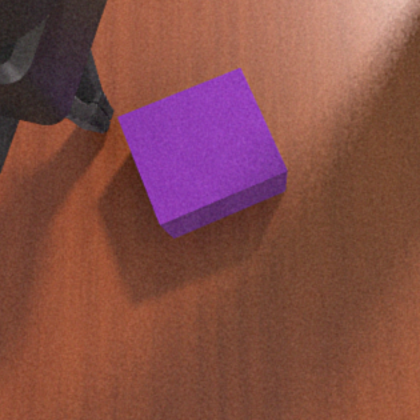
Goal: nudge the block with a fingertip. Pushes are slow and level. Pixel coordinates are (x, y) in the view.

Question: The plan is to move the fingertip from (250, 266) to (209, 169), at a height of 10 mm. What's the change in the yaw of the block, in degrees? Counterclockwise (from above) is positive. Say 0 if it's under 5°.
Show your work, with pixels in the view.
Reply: In the view, it goes mostly up.
The center of mass is at (206, 156). Projected to the push's height, it's at (208, 161).
The push's line passes through the center of mass.
Pushing up, through the center of mass, slides it with almost no turn.
Answer: 0
